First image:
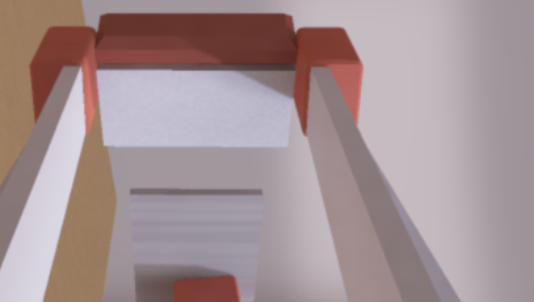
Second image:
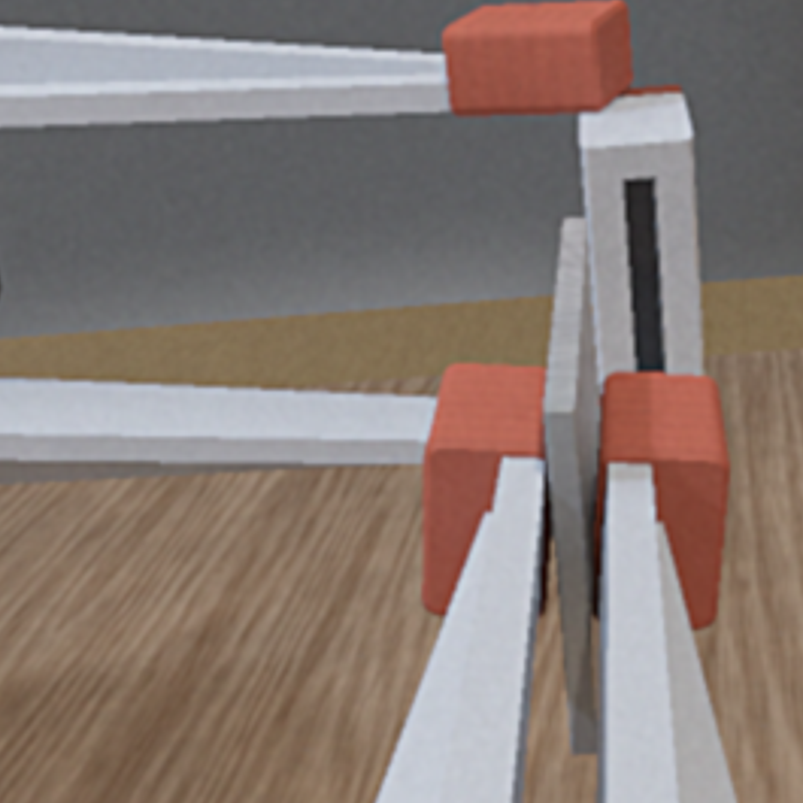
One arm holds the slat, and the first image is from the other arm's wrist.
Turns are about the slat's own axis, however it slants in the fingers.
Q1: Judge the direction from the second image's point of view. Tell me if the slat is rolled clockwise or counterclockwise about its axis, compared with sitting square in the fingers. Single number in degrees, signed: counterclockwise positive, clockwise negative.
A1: 6.5
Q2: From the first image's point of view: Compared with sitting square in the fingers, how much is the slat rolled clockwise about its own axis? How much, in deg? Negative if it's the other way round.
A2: 6.5
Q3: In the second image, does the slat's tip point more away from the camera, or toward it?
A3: Away
